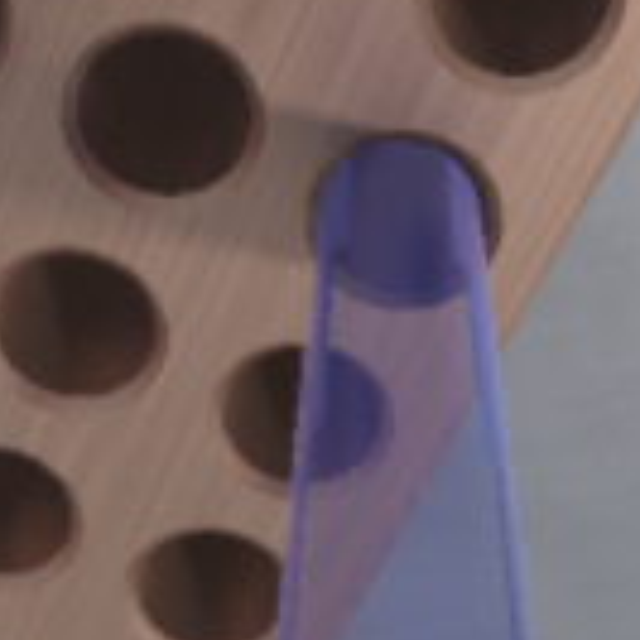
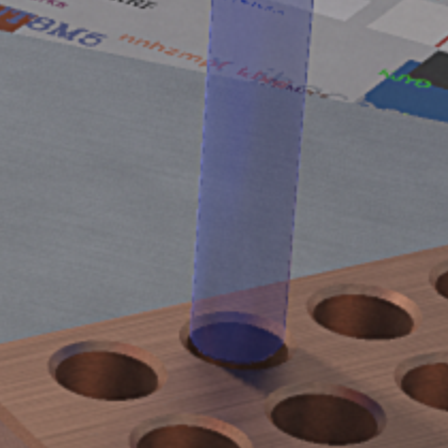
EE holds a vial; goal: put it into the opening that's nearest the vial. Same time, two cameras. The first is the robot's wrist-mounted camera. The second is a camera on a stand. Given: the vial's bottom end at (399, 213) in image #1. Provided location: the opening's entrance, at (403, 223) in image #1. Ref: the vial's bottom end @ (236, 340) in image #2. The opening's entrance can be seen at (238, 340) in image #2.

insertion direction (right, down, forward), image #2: [-0.02, 0.84, 0.54]
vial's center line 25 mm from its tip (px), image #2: (247, 203)
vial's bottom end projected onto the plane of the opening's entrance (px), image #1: (399, 210)
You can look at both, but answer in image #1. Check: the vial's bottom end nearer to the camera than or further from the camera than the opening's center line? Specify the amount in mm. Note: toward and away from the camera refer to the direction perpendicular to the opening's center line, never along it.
1.3 mm nearer
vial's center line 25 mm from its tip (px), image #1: (400, 319)
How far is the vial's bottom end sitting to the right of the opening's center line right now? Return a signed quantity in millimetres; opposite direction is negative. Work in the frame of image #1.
-0.4
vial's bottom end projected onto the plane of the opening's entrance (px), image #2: (236, 344)
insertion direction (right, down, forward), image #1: [0.00, -0.54, 0.84]
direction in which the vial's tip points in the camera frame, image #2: [0.04, 0.80, 0.60]
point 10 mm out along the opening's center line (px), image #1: (404, 272)
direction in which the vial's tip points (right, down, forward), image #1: [0.00, -0.45, 0.89]
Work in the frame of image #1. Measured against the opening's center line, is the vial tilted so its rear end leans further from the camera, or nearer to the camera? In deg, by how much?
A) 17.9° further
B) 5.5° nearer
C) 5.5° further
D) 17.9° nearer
B
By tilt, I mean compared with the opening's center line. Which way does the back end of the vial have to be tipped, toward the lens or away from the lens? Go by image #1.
Away from the lens
